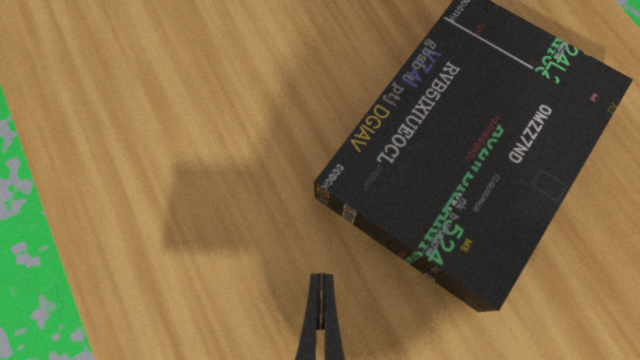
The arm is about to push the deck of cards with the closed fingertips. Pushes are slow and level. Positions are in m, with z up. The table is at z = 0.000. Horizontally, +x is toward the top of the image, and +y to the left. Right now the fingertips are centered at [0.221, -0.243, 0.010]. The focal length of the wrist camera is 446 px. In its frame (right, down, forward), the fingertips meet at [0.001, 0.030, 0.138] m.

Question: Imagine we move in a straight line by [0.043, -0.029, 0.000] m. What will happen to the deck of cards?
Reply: It slides, and turns clockwise by about 10° (seen from above).

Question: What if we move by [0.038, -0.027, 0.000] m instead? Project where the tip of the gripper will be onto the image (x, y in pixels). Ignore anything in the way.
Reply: [400, 162]

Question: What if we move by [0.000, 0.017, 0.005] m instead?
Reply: [264, 276]
